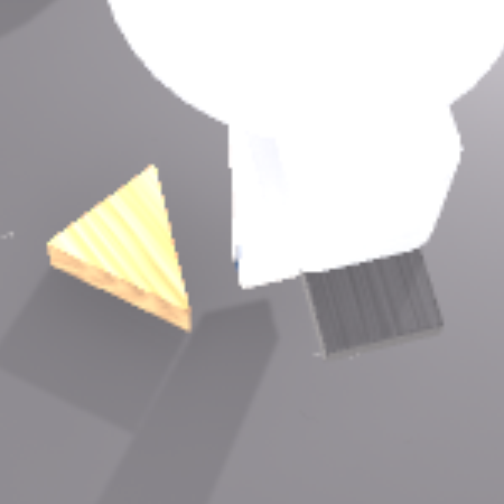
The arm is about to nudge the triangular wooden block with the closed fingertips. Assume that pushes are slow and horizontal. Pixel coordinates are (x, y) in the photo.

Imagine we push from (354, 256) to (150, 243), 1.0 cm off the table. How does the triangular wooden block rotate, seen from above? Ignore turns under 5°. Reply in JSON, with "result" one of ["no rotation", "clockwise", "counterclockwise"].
{"result": "no rotation"}
